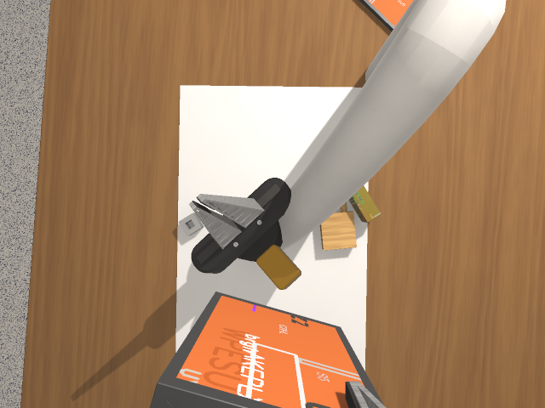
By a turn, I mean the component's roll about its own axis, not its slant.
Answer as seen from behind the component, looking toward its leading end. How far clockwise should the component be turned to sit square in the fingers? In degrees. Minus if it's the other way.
-16

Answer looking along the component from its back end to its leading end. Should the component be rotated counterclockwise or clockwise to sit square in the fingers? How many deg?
16° counterclockwise

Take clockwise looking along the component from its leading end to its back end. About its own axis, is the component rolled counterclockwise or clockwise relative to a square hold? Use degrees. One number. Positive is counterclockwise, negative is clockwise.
16
